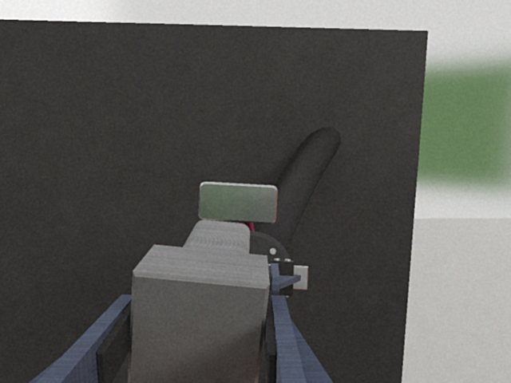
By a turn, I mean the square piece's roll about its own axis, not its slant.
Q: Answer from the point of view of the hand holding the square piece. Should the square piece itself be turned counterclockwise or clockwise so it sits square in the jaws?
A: Counterclockwise
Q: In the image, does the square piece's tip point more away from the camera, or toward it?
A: Away
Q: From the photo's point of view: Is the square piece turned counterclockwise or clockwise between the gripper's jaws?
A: Clockwise
